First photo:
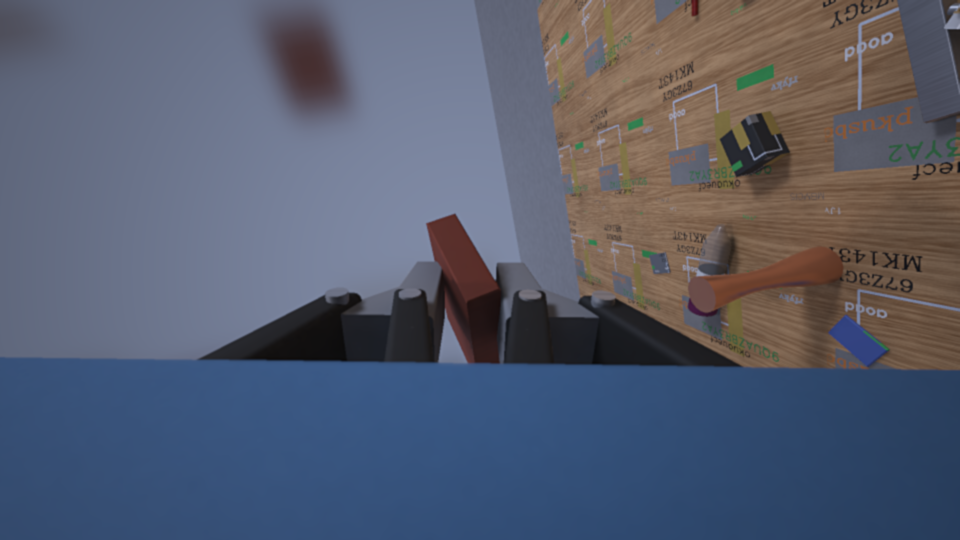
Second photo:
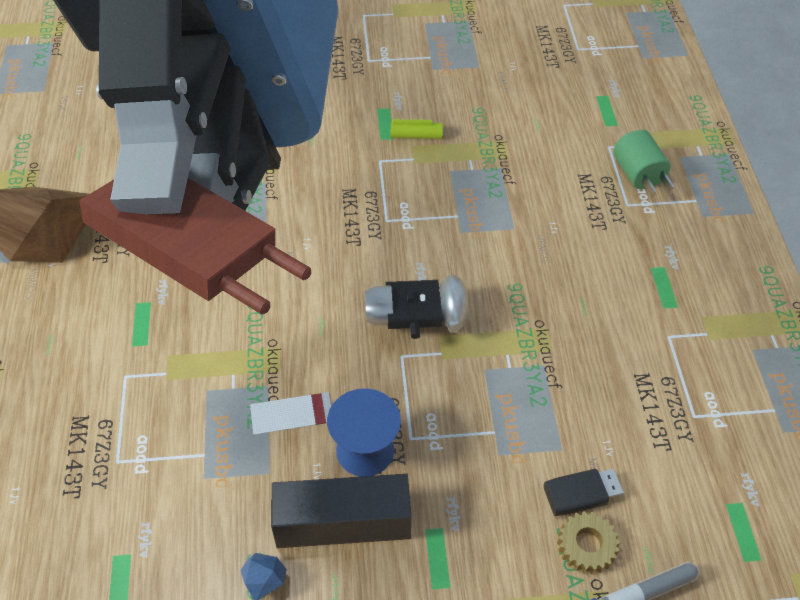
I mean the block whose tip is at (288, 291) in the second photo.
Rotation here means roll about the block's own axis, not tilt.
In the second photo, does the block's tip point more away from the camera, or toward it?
toward

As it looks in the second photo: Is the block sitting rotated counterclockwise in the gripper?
no

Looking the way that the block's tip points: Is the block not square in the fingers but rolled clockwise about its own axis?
no

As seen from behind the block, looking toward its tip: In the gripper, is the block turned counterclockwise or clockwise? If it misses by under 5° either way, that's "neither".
counterclockwise

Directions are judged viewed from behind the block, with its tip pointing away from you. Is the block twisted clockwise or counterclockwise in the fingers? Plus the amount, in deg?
counterclockwise, 24°
